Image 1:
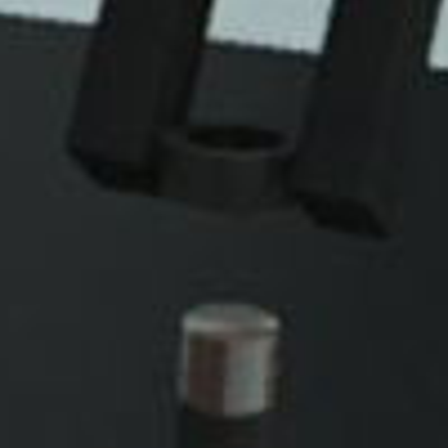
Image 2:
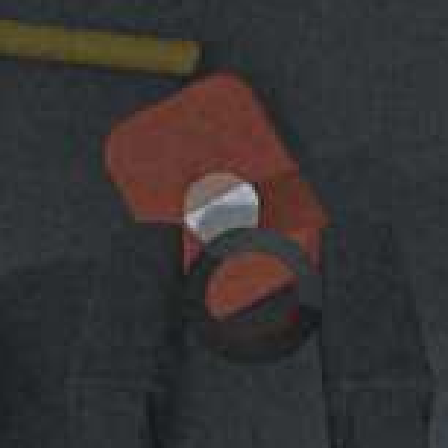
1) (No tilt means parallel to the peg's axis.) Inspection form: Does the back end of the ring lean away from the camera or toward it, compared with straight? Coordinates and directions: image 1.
The back end leans 7° away from the camera.

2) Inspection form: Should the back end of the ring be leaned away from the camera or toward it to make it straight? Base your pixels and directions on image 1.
The back end should be leaned 7° toward the camera.

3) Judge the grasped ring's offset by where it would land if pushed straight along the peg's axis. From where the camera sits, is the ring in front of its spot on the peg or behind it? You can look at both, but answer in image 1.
behind

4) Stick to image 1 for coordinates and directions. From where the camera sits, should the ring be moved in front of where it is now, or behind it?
in front

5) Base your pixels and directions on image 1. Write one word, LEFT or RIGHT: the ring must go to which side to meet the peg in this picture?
RIGHT
